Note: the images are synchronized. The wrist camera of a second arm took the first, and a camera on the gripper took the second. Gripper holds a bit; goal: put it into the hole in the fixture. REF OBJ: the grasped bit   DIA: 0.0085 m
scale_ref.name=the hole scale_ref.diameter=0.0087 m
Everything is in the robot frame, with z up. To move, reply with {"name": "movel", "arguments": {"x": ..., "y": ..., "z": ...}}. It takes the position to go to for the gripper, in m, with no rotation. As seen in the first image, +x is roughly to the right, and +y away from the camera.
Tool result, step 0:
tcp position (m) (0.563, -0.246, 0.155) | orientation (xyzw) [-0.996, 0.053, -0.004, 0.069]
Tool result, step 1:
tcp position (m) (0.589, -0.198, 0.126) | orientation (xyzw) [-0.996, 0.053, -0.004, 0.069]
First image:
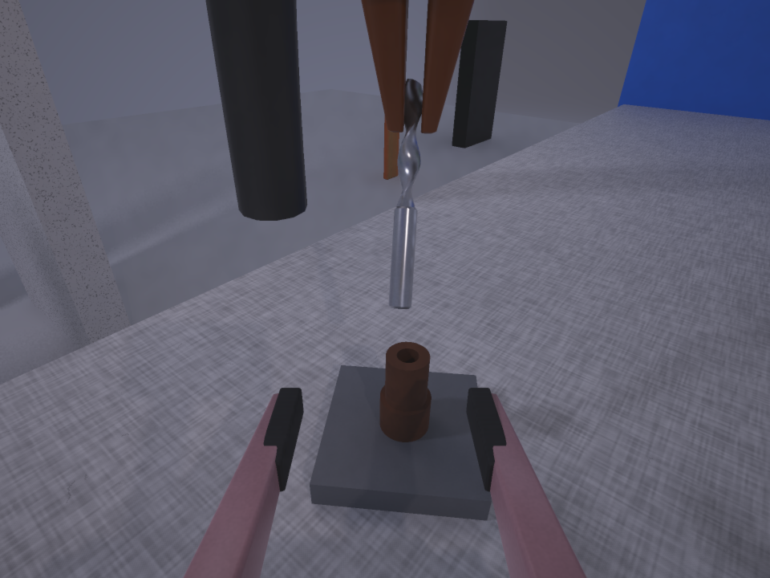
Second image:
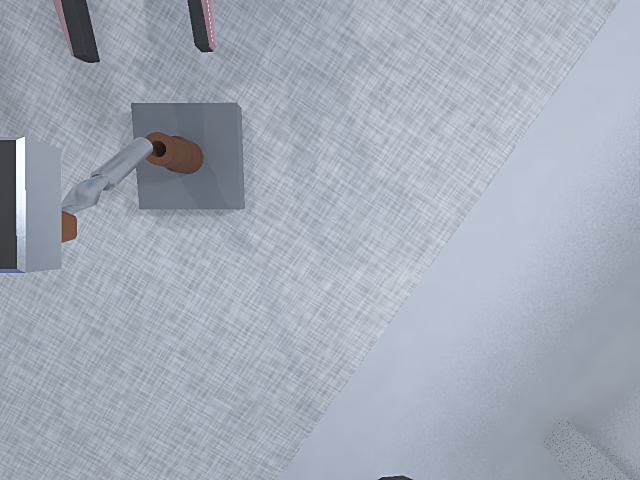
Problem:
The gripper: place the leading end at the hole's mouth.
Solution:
{"name": "movel", "arguments": {"x": 0.593, "y": -0.200, "z": 0.105}}
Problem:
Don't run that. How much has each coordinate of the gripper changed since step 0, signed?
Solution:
(0.026, 0.048, -0.029)
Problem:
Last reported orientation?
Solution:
[-0.996, 0.053, -0.004, 0.069]
